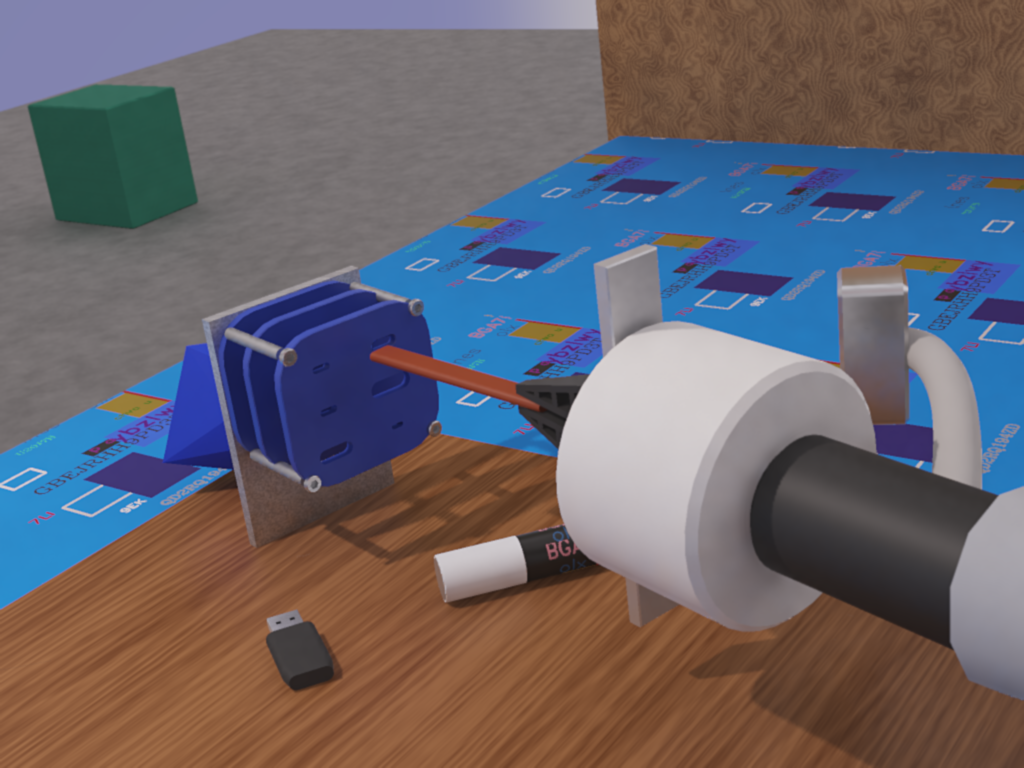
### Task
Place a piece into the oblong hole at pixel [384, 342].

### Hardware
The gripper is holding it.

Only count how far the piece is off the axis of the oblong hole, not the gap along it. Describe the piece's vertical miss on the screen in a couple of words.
Too far down
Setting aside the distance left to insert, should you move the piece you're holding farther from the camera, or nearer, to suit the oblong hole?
Farther
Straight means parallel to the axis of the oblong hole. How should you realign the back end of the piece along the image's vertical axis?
Tilt it down
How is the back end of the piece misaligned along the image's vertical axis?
Tilted up
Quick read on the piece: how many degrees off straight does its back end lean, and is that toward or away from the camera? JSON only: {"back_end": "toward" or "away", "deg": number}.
{"back_end": "away", "deg": 4.6}
